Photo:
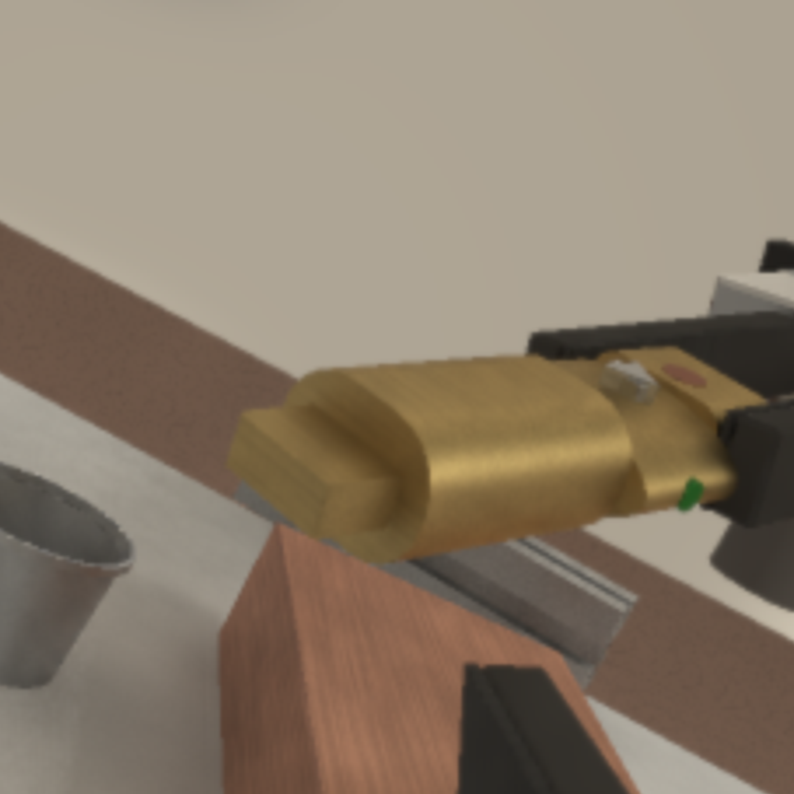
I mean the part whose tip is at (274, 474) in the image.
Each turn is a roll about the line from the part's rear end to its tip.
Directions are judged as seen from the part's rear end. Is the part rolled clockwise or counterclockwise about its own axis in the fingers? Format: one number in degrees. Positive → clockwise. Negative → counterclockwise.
-8
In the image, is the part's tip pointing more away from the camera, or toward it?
Toward
